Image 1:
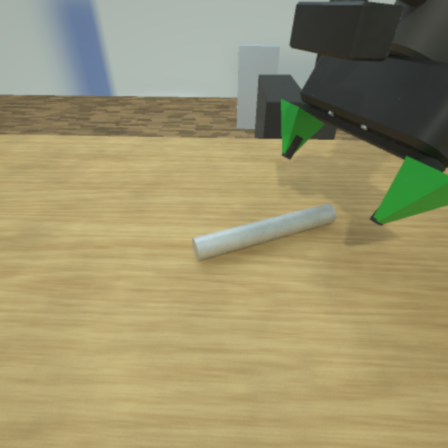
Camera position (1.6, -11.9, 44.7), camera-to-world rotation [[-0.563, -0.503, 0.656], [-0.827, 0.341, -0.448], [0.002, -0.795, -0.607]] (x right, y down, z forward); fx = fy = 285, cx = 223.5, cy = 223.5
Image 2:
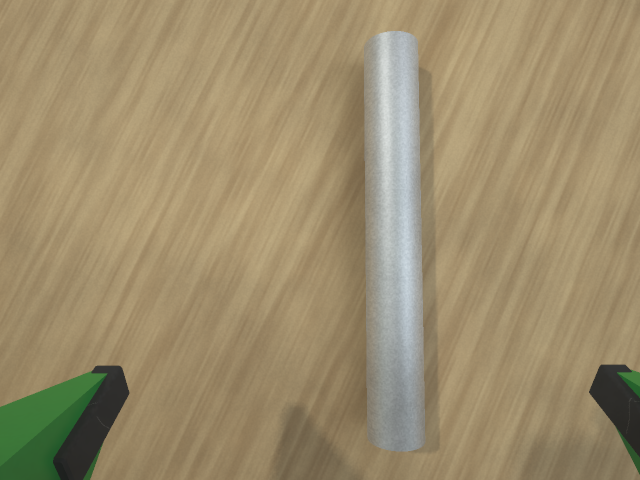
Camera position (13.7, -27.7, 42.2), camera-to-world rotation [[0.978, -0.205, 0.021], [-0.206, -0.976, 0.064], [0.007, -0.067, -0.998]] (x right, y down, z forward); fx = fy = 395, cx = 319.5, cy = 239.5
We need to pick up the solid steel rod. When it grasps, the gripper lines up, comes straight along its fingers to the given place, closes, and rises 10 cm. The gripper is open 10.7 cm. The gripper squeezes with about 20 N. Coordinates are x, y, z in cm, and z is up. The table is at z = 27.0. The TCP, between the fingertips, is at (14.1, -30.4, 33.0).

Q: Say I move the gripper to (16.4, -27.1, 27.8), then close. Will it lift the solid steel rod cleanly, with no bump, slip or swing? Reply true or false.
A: true
